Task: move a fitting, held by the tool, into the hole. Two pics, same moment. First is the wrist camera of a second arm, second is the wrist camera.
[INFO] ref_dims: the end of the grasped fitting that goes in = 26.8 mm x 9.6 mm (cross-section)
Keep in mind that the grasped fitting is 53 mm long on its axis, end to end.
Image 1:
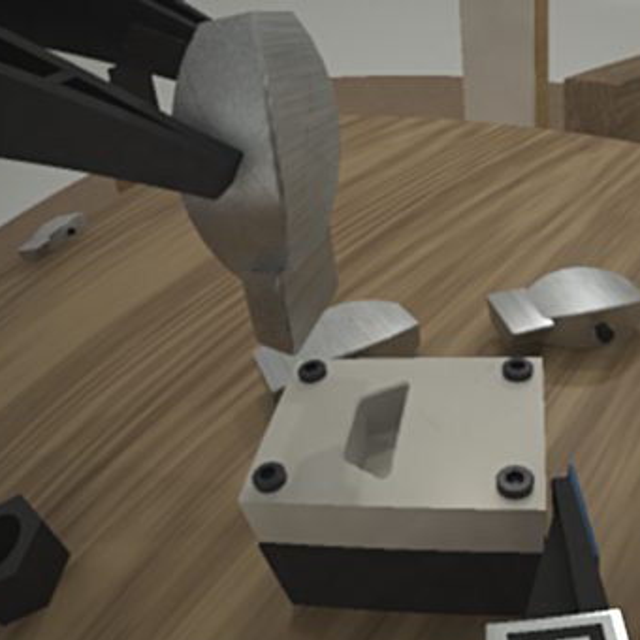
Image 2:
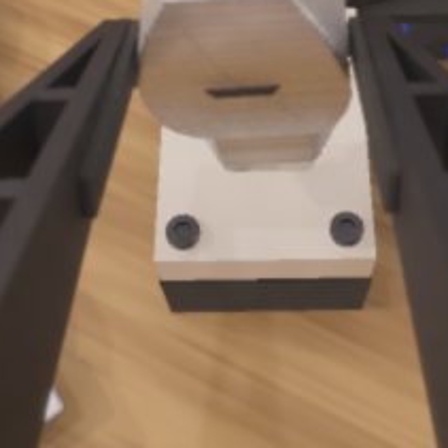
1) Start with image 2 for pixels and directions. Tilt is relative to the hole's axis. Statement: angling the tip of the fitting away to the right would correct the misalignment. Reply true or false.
false
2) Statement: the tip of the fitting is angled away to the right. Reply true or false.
true
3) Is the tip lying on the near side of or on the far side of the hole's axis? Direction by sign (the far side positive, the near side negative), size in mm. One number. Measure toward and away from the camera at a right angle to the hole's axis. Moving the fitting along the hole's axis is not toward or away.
-10.3
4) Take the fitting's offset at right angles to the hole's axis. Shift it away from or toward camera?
Away
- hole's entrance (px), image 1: (374, 426)
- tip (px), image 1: (296, 319)
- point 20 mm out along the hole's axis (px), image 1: (356, 346)
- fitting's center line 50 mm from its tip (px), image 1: (250, 36)
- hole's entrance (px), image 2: (268, 146)
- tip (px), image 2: (269, 140)
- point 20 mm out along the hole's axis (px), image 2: (268, 104)
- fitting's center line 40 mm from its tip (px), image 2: (239, 23)
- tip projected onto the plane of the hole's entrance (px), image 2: (270, 193)
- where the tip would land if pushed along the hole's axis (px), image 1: (326, 426)
